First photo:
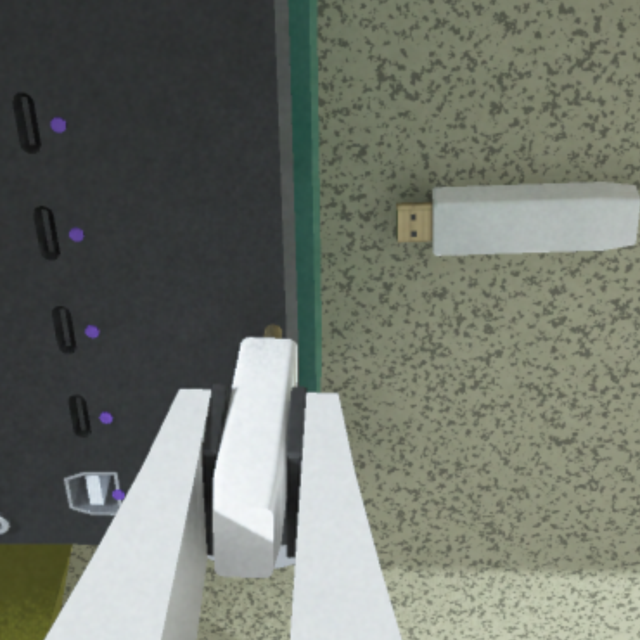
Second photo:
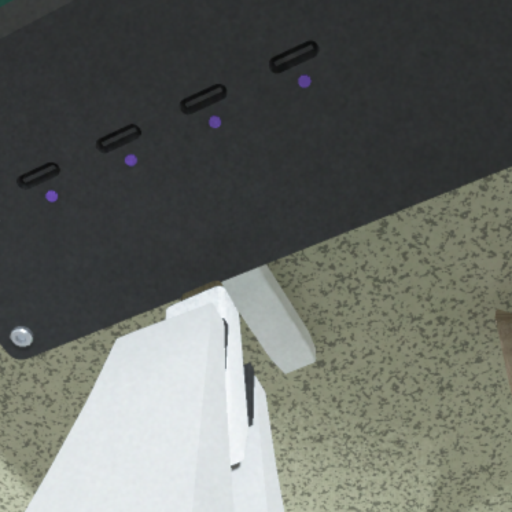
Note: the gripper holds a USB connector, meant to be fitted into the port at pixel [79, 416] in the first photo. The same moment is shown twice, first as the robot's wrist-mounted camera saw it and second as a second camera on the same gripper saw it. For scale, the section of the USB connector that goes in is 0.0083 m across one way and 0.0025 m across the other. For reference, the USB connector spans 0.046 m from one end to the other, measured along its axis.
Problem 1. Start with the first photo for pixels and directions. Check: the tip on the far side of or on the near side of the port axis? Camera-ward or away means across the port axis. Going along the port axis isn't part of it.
near side

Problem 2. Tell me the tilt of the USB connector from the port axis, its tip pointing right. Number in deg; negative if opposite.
2

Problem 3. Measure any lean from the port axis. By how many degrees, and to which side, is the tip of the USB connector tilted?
2° to the right

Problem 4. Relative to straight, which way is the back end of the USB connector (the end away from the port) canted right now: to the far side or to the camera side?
Camera side

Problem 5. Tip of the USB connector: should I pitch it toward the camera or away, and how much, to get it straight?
Toward, 6°

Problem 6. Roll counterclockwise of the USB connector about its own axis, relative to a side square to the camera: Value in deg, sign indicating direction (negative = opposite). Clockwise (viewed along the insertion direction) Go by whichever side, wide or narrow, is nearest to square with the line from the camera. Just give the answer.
8
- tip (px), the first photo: (273, 348)
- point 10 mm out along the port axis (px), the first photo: (67, 457)
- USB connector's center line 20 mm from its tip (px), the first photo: (262, 421)
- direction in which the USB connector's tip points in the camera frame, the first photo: [0.02, -0.53, 0.85]
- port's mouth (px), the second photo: (38, 176)
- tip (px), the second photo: (202, 291)
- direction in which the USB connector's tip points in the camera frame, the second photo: [-0.06, -0.56, 0.83]
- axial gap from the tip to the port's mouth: 4 mm
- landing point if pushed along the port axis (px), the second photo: (203, 280)
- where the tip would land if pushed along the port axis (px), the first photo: (275, 334)
